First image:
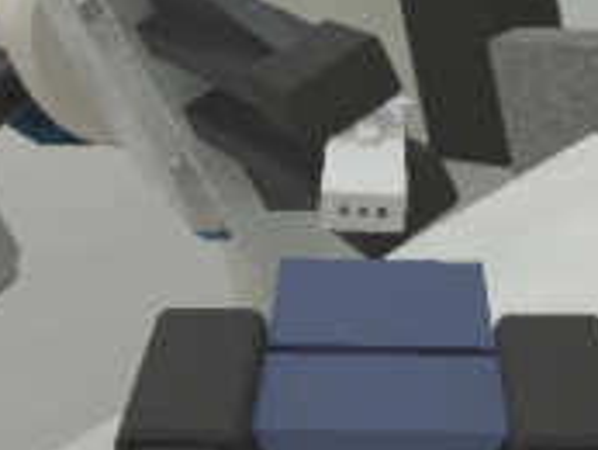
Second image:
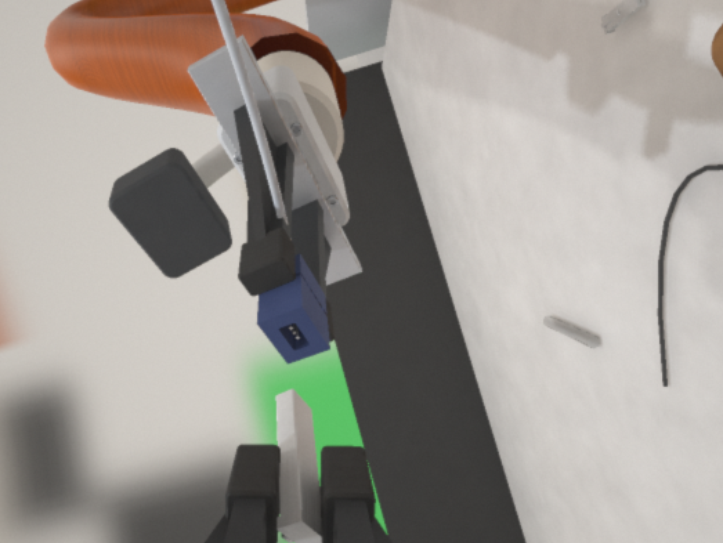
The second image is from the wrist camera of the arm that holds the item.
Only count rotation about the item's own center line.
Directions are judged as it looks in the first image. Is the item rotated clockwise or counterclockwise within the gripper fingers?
clockwise

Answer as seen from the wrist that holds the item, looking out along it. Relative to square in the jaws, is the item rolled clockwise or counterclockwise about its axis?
counterclockwise

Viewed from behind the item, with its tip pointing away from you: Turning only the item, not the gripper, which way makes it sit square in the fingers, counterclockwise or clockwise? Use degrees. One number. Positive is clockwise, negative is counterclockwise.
29

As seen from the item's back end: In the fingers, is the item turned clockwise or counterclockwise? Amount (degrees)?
29° counterclockwise
